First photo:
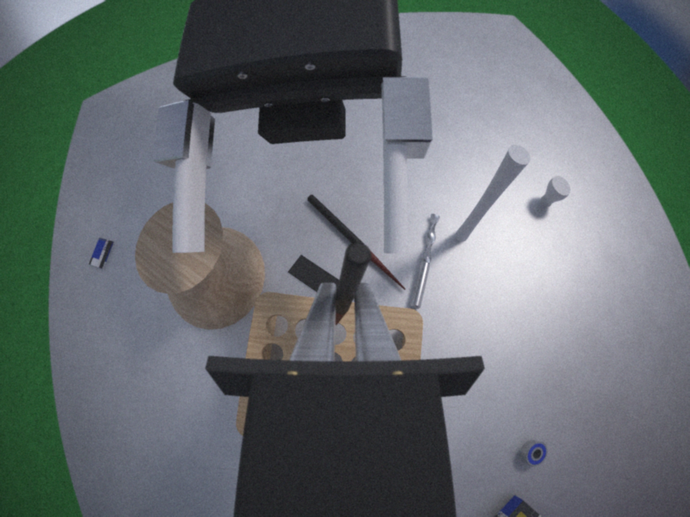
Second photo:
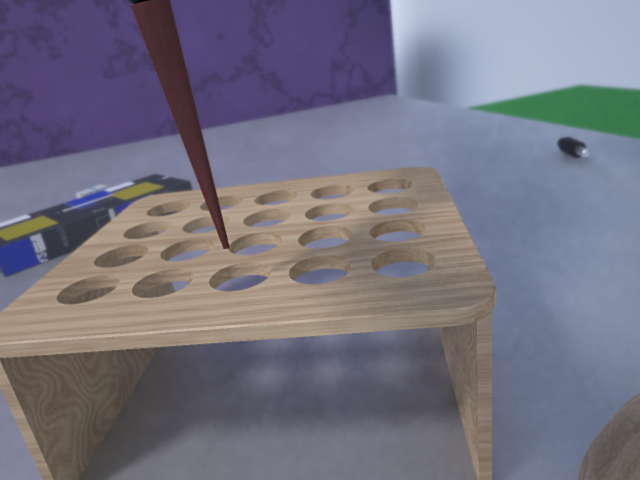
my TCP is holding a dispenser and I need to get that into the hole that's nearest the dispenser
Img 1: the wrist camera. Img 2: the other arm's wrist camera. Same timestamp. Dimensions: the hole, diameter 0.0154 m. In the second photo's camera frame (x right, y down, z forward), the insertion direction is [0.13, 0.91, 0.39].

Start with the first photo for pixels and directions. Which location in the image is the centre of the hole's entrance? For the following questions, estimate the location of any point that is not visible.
(334, 333)

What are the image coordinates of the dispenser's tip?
(335, 324)

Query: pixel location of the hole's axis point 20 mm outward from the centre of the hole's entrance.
(333, 329)

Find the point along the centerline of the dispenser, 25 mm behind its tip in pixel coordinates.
(338, 317)

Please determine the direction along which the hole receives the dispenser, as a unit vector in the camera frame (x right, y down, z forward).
[0.00, 0.35, 0.94]

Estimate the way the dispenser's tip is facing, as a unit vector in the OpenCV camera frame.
[-0.08, 0.35, 0.93]

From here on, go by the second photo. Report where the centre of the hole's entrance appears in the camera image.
(240, 275)

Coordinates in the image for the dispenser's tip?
(226, 247)

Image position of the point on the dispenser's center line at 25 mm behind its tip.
(193, 142)

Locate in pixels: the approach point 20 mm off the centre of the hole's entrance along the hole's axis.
(223, 199)

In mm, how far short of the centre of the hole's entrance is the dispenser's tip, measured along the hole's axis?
10 mm

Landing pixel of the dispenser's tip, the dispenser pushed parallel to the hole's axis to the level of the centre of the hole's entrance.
(234, 285)

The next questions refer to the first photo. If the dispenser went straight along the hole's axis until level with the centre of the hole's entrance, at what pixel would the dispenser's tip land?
(336, 326)

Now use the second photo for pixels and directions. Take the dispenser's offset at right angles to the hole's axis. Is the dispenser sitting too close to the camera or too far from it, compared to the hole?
Too close

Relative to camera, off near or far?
Near

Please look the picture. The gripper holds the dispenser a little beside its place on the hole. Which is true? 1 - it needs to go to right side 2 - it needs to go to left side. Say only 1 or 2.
1

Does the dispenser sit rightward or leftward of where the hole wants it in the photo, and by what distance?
Leftward, 2 mm

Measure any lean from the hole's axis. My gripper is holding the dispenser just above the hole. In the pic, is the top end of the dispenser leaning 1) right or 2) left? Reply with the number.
2

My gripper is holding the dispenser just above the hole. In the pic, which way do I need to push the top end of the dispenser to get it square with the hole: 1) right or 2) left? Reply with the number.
1

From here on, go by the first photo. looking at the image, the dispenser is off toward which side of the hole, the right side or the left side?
the right side

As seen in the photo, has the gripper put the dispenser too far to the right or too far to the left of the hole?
It has put it too far to the right.
